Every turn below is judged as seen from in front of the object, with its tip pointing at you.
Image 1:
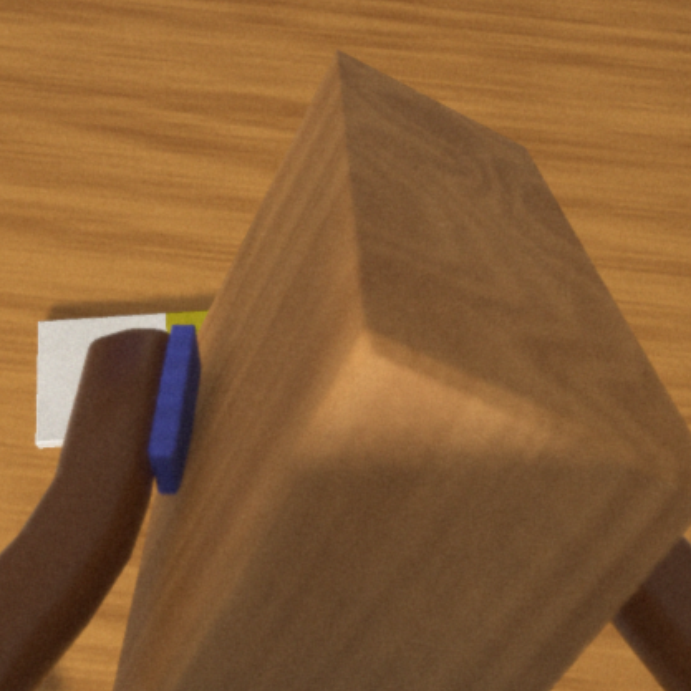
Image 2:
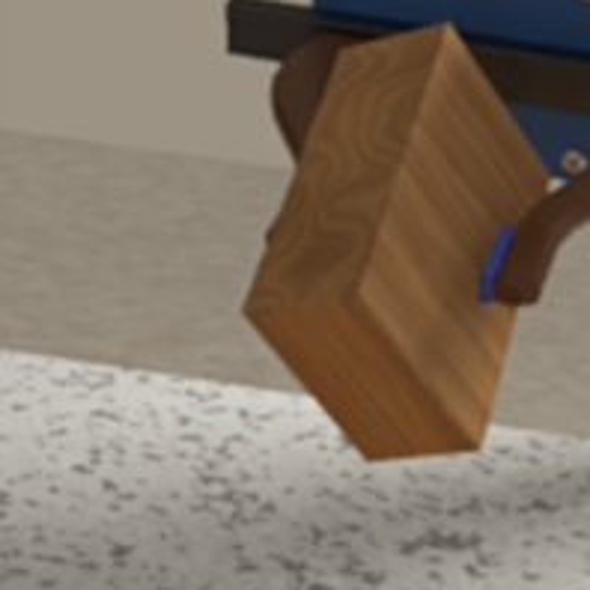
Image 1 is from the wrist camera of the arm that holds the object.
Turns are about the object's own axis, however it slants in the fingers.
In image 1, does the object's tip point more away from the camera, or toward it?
away
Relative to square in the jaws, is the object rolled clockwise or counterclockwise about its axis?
counterclockwise
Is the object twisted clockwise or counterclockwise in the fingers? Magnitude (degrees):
27.3° counterclockwise
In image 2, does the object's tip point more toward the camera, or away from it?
toward
